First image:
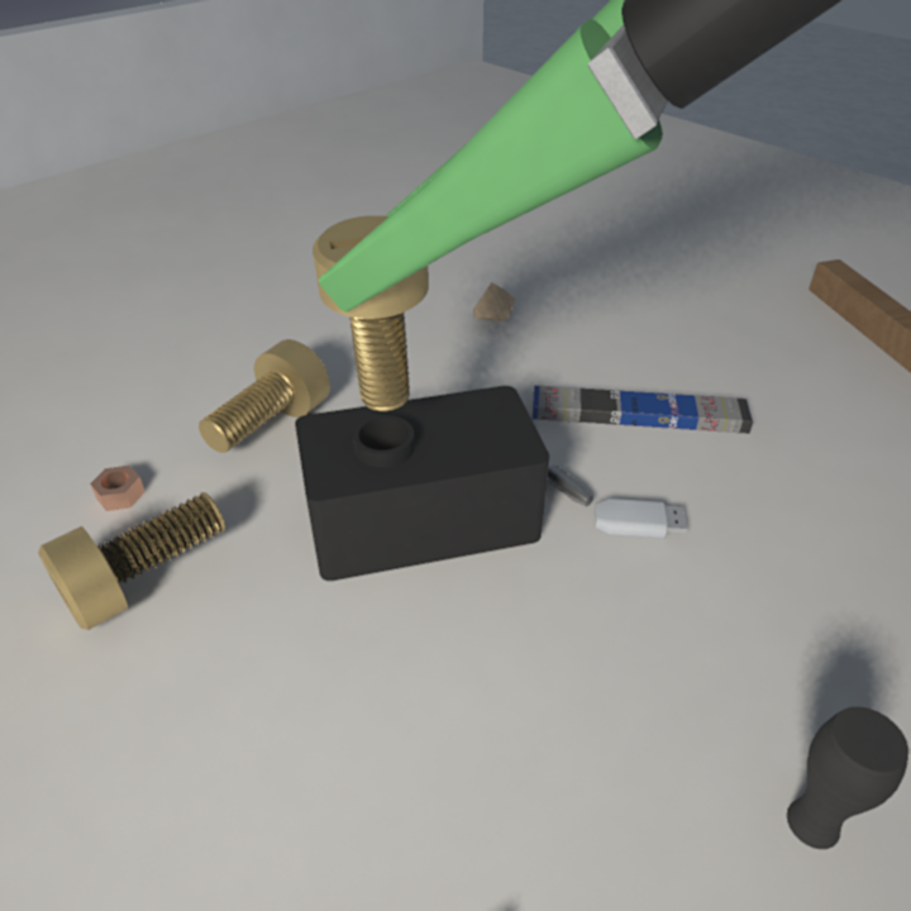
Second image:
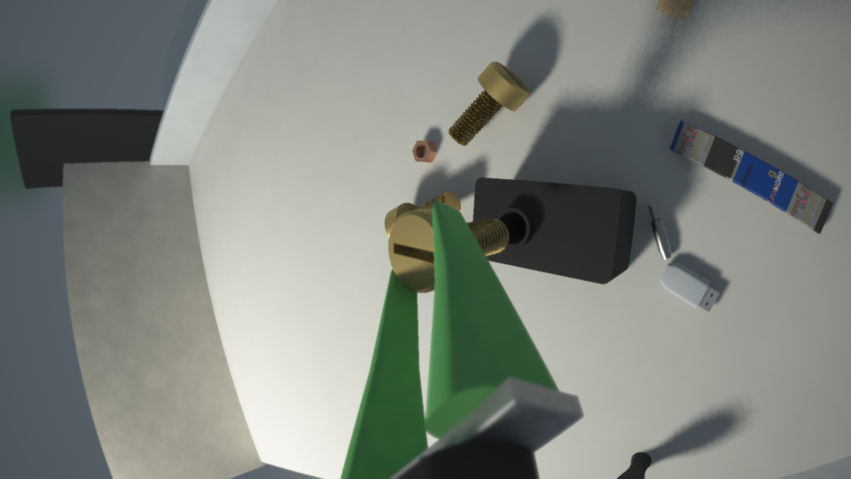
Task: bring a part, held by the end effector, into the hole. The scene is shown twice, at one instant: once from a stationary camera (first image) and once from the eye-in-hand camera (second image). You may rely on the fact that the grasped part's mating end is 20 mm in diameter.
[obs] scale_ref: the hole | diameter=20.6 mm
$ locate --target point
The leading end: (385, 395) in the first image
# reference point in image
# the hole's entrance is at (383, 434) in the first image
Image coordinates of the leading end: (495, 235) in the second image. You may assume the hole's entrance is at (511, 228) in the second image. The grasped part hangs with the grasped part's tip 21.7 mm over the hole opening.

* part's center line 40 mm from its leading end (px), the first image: (376, 308)
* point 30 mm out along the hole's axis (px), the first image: (378, 373)
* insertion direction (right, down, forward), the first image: [0.00, 0.75, 0.66]
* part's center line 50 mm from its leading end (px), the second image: (437, 247)
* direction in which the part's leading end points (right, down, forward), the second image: [0.69, -0.12, 0.71]
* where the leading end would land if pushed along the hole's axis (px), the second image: (513, 233)
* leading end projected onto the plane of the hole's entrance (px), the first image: (388, 438)

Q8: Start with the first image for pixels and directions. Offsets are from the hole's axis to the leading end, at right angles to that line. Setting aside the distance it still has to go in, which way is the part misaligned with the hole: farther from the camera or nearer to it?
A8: Nearer

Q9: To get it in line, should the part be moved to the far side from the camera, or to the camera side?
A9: To the far side from the camera, 3 mm.

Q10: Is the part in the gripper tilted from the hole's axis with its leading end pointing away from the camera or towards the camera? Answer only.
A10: away

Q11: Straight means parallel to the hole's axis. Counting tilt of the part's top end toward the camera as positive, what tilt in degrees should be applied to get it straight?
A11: -3°

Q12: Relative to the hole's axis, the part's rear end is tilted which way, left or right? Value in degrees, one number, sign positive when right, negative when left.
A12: -1
